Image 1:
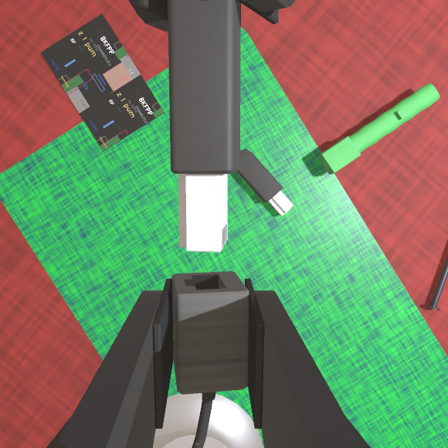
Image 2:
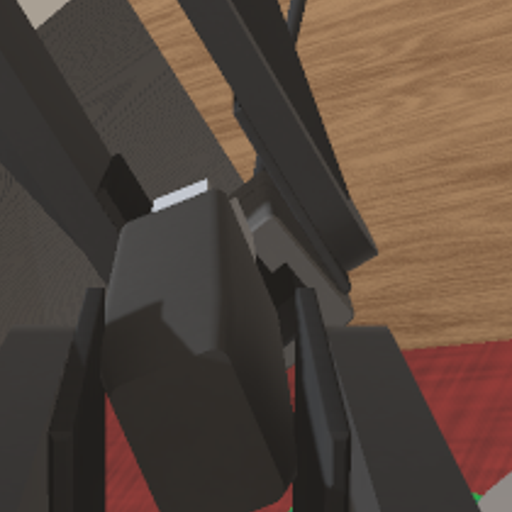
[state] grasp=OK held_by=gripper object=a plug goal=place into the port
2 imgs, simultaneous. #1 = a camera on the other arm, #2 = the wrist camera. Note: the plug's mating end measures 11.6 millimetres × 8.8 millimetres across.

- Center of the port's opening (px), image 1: (208, 281)
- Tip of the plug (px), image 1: (208, 245)
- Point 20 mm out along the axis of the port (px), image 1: (207, 199)
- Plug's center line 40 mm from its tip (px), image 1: (207, 40)
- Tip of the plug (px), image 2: (200, 234)
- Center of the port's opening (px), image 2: (263, 305)
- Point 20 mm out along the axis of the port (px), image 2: (271, 366)
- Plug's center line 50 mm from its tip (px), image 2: (198, 417)
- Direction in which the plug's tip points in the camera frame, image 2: [-0.03, -0.17, 0.99]
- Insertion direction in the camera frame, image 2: [-0.03, -0.17, 0.99]
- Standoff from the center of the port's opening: 12.1 mm
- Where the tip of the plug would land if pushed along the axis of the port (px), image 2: (200, 206)
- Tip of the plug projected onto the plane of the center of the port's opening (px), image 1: (208, 302)
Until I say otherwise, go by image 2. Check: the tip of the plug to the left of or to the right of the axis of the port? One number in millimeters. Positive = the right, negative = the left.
-7.0
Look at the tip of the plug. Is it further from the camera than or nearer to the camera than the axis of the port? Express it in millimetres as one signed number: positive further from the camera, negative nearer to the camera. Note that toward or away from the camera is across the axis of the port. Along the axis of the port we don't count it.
-13.4
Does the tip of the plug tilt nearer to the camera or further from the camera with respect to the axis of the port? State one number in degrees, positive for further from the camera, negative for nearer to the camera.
0
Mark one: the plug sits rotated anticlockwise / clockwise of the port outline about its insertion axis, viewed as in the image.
clockwise
